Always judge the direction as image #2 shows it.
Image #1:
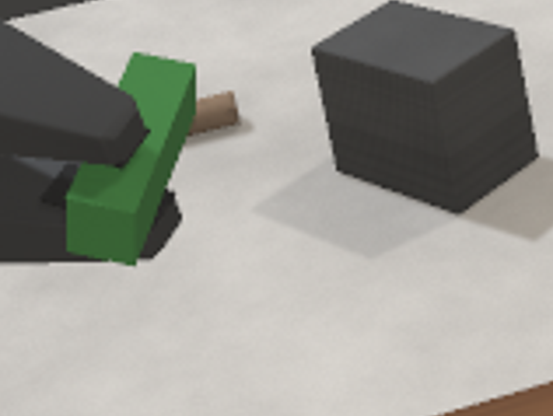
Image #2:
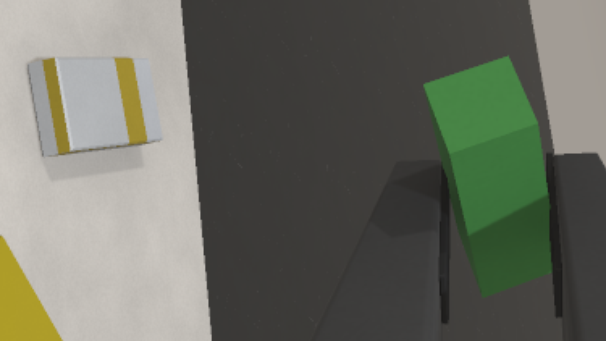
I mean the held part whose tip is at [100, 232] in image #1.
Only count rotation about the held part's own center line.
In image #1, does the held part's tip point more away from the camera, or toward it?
Toward

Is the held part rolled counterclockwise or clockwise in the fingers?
Counterclockwise
